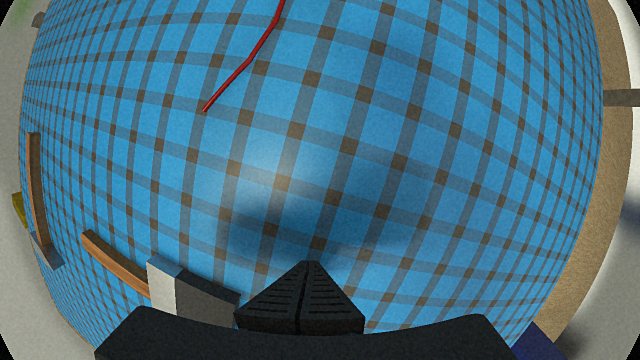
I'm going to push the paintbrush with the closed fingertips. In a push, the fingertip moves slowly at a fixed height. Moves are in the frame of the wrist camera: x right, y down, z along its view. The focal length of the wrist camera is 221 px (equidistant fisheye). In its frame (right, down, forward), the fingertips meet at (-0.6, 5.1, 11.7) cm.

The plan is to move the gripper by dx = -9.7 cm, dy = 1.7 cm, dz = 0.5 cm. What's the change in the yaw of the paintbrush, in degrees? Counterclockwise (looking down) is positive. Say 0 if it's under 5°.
0

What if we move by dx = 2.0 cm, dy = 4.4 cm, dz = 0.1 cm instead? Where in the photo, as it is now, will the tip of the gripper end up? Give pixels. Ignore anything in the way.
(342, 328)

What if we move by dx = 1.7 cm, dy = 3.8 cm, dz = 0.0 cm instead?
(338, 322)

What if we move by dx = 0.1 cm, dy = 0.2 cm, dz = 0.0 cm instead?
(312, 273)

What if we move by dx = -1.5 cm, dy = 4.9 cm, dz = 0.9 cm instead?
(289, 326)
